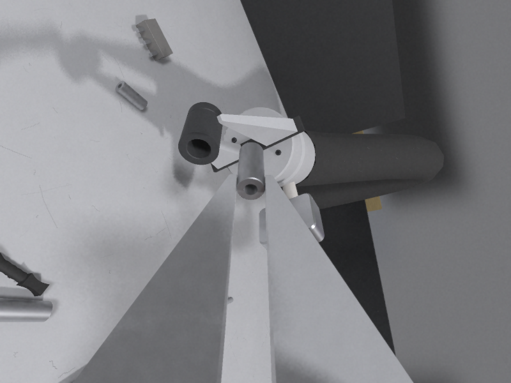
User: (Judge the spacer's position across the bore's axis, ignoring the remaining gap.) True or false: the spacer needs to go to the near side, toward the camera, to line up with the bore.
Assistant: False
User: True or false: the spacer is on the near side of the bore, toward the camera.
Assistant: True
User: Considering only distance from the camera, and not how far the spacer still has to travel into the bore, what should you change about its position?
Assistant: Move it farther from the camera
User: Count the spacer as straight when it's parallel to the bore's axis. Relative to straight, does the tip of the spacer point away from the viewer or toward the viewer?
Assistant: away
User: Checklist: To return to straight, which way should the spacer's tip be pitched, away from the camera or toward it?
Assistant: The tip should be pitched 6° toward the camera.
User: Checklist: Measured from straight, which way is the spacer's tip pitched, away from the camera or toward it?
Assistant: The tip is pitched 6° away from the camera.
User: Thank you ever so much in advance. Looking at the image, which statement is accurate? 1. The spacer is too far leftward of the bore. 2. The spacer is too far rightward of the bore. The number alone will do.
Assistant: 2
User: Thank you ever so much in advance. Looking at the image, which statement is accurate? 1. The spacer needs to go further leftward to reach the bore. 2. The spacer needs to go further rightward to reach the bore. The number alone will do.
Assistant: 1
